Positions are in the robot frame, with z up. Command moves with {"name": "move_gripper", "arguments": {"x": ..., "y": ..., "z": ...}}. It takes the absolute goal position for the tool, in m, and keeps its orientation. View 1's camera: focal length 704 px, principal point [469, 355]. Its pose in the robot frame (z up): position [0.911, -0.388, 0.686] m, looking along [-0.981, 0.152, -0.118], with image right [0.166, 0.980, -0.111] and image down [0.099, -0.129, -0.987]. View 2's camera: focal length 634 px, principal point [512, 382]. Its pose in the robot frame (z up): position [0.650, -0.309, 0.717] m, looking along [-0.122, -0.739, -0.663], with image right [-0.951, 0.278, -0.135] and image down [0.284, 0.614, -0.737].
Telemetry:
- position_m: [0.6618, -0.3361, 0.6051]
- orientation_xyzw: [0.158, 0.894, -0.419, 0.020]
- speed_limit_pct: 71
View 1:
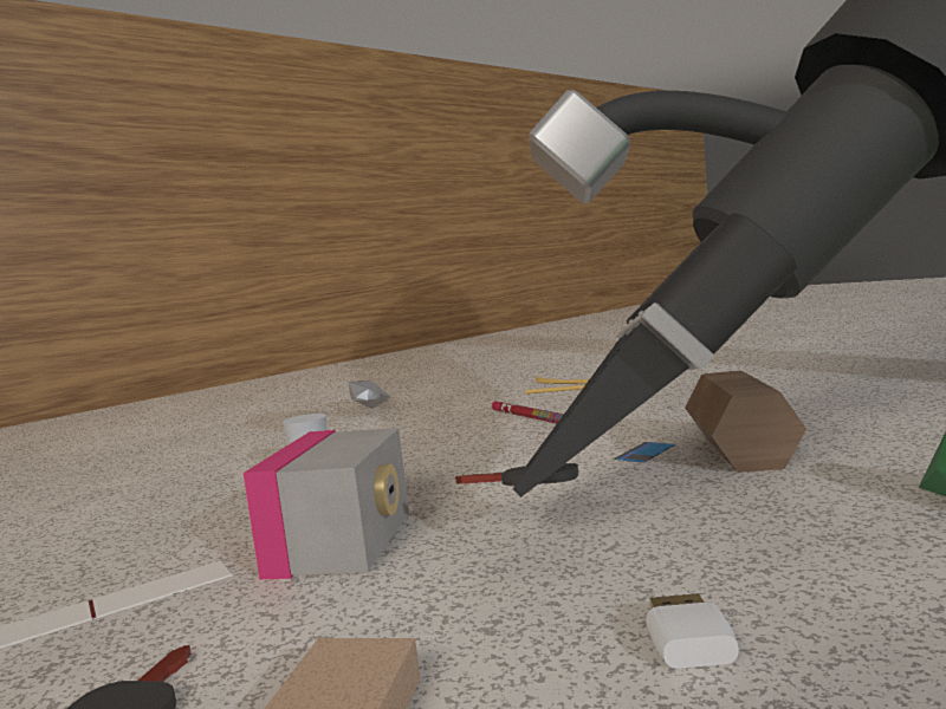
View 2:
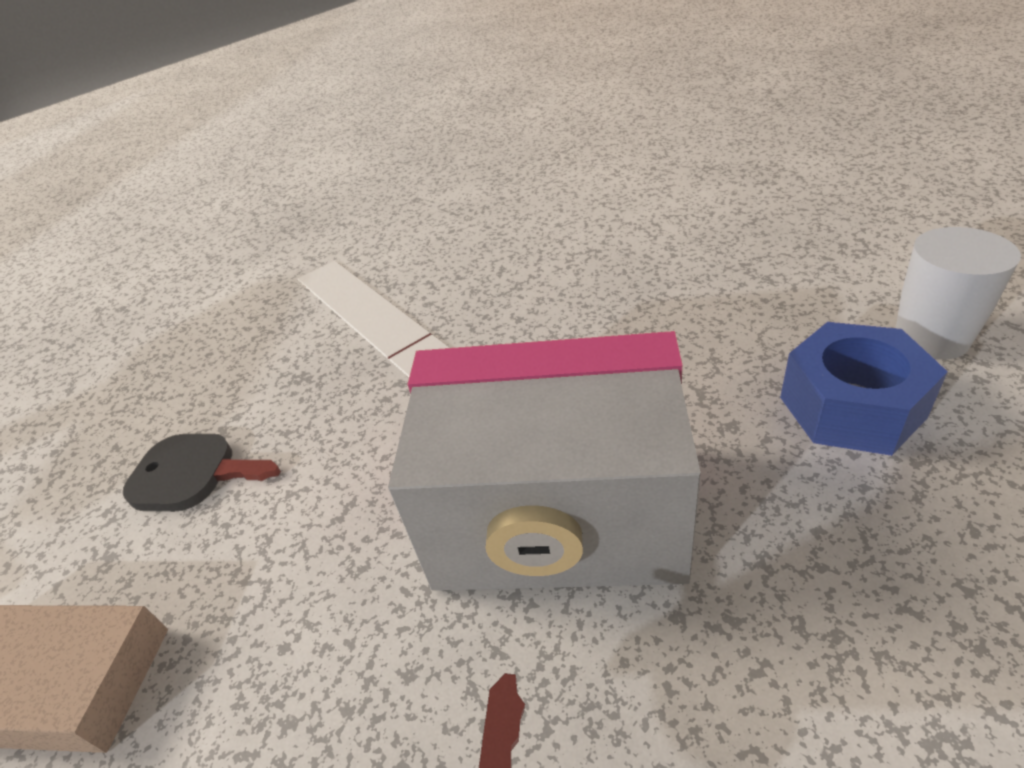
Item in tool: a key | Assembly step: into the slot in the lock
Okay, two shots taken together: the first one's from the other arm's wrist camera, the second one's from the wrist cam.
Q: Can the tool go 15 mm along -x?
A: {"name": "move_gripper", "arguments": {"x": 0.6468, "y": -0.3361, "z": 0.6051}}
